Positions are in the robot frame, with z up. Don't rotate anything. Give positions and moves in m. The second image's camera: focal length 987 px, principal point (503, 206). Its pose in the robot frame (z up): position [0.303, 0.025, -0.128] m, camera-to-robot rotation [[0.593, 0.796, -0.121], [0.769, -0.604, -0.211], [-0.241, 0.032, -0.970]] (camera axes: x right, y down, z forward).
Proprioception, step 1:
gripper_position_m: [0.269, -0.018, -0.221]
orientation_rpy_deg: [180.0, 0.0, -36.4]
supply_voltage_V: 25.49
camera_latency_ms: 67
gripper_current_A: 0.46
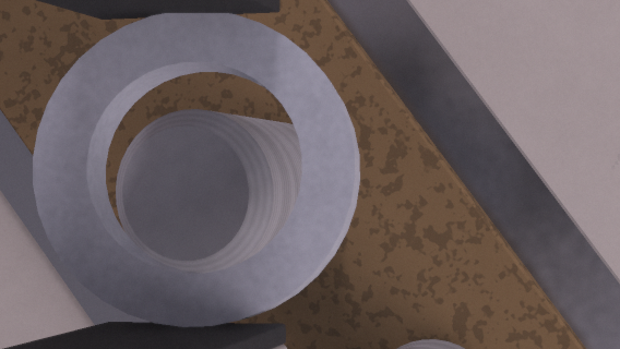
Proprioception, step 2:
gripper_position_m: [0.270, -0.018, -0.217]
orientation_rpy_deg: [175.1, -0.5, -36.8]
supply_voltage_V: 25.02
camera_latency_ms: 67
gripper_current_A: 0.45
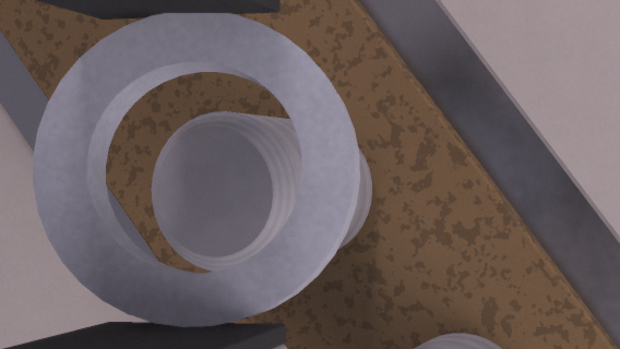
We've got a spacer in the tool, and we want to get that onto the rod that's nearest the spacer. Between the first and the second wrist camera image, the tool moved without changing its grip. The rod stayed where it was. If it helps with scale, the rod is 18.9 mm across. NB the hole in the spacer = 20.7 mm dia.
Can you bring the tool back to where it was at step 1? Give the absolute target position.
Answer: [0.269, -0.018, -0.221]

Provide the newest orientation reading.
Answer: [175.1, -0.5, -36.8]

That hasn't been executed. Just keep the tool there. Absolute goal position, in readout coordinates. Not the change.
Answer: [0.270, -0.018, -0.217]
